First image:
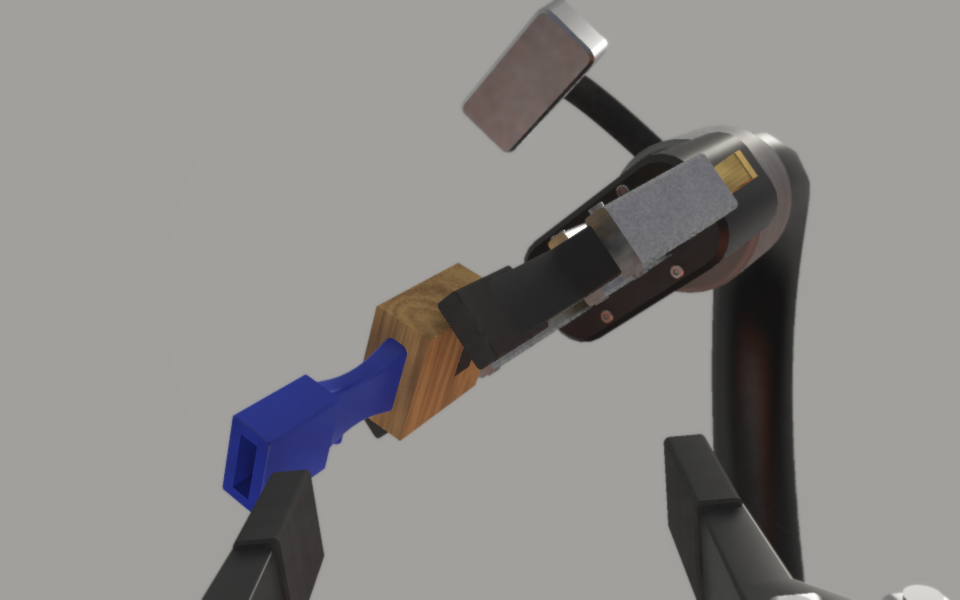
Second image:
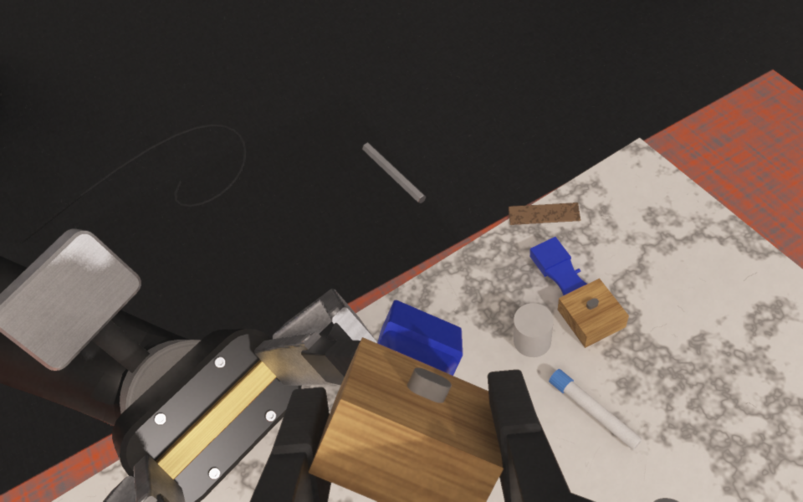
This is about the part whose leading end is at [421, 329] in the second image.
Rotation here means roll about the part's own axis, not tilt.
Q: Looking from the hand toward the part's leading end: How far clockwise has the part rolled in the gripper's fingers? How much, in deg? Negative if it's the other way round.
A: +29.0
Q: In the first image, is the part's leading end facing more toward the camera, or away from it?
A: Toward
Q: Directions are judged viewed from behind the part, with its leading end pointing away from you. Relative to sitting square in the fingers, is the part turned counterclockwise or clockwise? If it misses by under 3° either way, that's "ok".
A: Clockwise
